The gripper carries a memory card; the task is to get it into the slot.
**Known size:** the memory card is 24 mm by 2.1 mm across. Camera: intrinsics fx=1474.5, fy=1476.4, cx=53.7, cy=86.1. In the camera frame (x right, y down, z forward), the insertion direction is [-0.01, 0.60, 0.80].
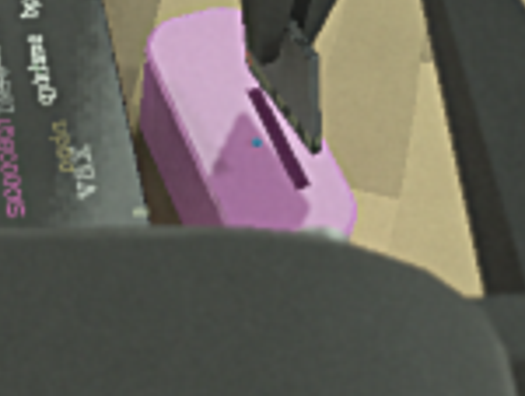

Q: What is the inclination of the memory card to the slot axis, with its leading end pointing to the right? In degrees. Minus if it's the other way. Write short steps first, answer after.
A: Leading end at (283, 109)
10 mm back along its center line: (281, 80)
If it were straight, that would be at (290, 77)
The difference has a component of 8.1 px to the left
At about 5.43 px/mm, that's 8.1 / 5.43 = 1.5 mm
Its top leans asin(1.5 / 10) = 9° that way, so its leading end points to the right
So: 9
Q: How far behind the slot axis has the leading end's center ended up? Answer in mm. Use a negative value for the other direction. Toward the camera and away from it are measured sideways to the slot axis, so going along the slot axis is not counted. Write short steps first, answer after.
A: Leading end at (283, 109), slot at (277, 137)
Gap along the axis ≈ 8.9 mm
Pushed straight in, it lands at (277, 135)
Its miss has a component of 1.2 px away from the viewer
Scale that way ≈ 4.11 px/mm
Offset = 1.2 / 4.11 = 0.3 mm
So: 0.3
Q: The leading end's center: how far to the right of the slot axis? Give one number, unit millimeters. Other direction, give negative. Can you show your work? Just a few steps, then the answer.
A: Leading end at (283, 109), slot at (277, 137)
Gap along the axis ≈ 8.9 mm
Pushed straight in, it lands at (277, 135)
Its miss has a component of 1.0 px to the left
Scale that way ≈ 5.15 px/mm
Offset = 1.0 / 5.15 = 0.2 mm
So: -0.2
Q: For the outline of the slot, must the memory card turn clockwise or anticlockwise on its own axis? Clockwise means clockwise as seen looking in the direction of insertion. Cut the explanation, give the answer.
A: Clockwise
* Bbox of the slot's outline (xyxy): [245, 86, 311, 190]
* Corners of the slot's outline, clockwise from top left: (245, 90), (260, 86), (311, 186), (296, 190)
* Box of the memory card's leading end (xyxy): [246, 63, 321, 157]
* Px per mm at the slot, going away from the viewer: 4.1
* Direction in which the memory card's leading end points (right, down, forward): [0.16, 0.55, 0.82]
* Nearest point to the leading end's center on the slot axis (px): (283, 110)
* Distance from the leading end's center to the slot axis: 0.4 mm
